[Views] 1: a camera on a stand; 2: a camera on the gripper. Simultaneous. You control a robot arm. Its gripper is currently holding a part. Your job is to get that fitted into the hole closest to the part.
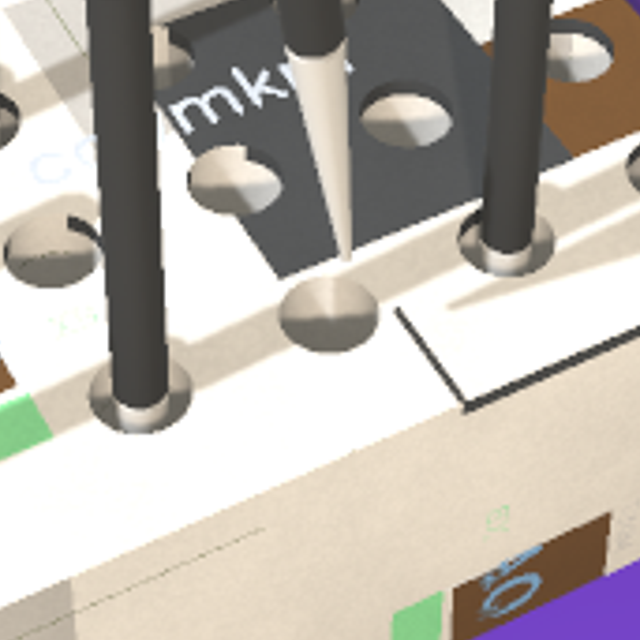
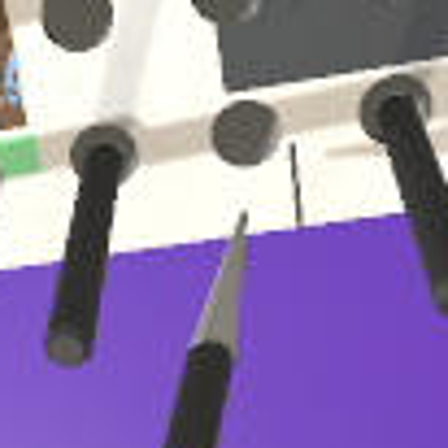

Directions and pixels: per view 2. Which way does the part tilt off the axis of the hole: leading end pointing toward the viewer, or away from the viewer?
Toward

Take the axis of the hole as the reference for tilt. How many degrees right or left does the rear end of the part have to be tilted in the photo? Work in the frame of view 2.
8° right.

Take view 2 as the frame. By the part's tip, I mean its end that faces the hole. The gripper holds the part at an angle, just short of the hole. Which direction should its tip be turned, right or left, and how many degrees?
Left, 8 degrees

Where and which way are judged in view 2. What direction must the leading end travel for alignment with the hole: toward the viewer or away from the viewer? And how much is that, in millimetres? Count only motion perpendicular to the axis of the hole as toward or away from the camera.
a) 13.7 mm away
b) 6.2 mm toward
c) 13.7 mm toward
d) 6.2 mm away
b

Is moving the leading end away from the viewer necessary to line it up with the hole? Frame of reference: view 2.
No
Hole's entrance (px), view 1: (329, 314)
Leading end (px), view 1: (346, 257)
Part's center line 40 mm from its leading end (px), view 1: (311, 14)
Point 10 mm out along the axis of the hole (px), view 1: (329, 252)
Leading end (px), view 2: (244, 213)
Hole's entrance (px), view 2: (246, 134)
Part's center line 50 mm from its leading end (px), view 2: (195, 422)
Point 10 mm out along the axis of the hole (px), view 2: (247, 158)
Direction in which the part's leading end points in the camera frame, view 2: [0.24, -0.63, 0.74]
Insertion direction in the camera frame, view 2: [0.12, -0.56, 0.82]
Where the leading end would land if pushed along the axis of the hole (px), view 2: (241, 171)
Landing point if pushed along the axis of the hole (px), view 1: (344, 357)

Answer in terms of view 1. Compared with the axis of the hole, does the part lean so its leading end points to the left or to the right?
Right

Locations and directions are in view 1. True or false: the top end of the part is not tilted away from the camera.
True
